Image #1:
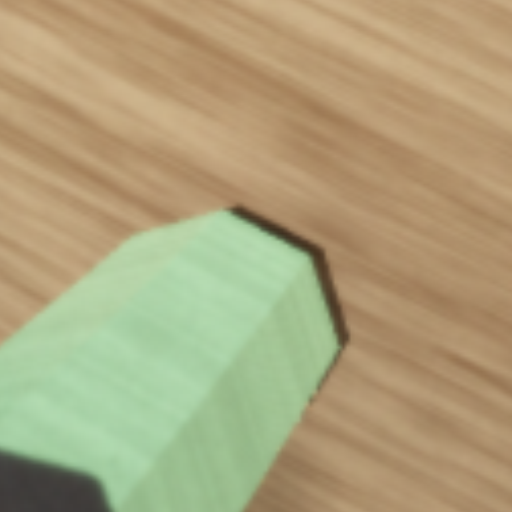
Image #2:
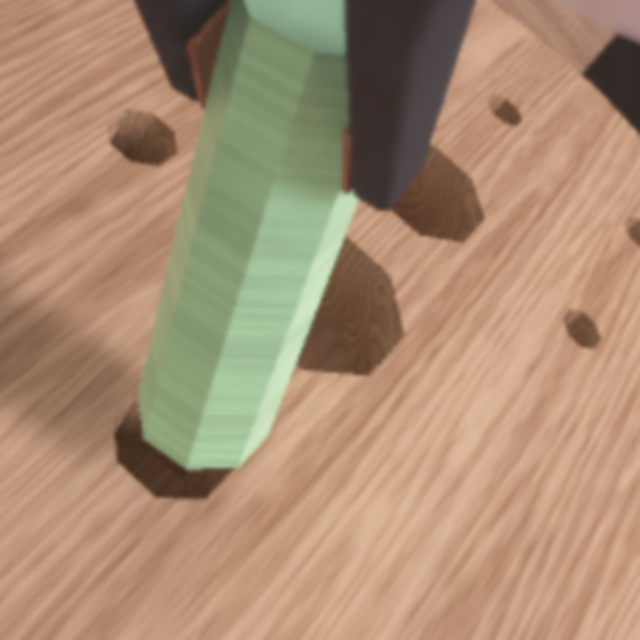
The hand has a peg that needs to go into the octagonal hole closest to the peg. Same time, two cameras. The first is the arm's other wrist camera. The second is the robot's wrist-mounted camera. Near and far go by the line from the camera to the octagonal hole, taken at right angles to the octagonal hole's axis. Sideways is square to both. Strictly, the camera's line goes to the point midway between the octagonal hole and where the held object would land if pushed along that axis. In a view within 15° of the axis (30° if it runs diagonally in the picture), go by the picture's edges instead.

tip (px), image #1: (214, 331)
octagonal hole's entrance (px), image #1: (227, 326)
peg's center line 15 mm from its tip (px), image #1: (160, 394)
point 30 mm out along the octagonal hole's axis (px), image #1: (169, 384)
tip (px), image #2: (202, 416)
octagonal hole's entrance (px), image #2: (174, 441)
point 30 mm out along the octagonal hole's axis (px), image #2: (242, 350)
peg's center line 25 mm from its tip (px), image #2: (235, 308)
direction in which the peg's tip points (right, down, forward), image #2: [-0.24, 0.65, 0.72]
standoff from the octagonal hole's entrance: 10.6 mm
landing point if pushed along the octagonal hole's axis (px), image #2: (180, 445)
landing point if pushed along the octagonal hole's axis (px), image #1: (231, 314)
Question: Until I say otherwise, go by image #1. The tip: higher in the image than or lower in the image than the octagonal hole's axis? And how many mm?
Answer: 1.1 mm higher
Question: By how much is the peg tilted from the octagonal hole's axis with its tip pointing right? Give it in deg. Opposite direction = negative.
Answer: 7
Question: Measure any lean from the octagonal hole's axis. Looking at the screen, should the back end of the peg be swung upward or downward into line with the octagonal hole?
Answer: upward
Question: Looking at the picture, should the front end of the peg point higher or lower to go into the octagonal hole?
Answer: lower
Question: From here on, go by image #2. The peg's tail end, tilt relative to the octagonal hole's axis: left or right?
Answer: left
